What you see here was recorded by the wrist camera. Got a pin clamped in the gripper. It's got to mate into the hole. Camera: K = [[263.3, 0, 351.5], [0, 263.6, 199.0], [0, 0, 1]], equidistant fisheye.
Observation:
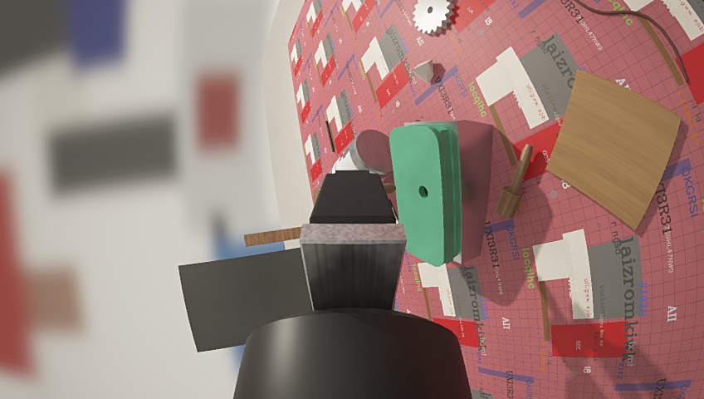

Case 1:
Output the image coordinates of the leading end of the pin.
[393, 187]
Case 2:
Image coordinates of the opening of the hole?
[423, 192]
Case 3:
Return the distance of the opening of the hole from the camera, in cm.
20.5 cm
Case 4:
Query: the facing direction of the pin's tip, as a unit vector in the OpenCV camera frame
[0.85, -0.17, 0.50]
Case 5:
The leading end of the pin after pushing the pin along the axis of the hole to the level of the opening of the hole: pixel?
[420, 179]
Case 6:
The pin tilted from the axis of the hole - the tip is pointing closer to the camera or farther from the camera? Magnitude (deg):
Can't tell exactly from this view: probably between 4.0° closer and 26.0° farther. A closer look or another angle would help.
